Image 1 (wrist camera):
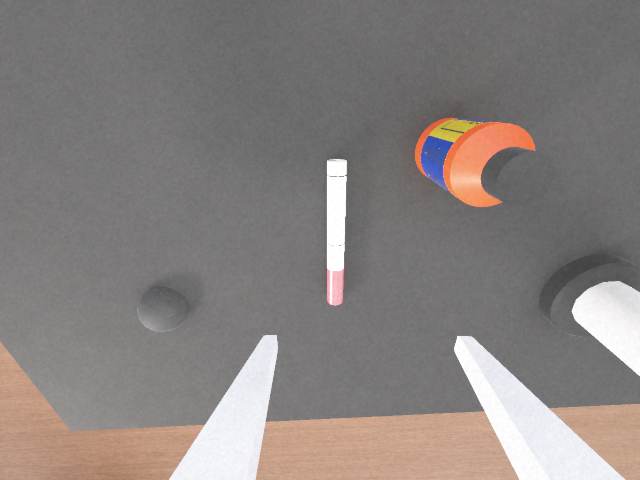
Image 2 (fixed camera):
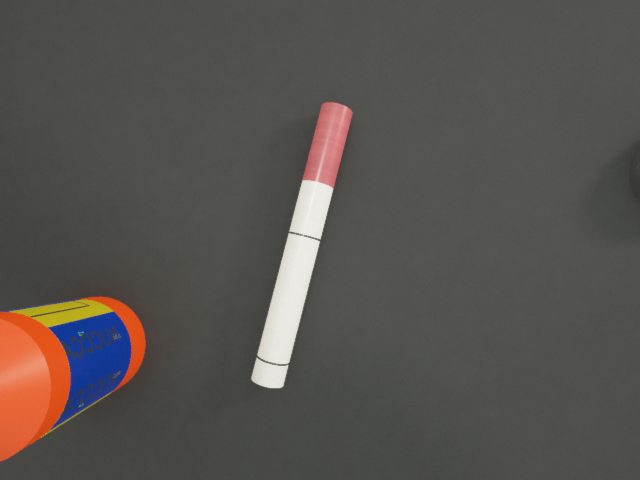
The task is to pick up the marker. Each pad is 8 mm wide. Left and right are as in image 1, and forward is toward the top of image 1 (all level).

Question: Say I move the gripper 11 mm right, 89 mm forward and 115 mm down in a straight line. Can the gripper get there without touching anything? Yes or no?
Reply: Yes
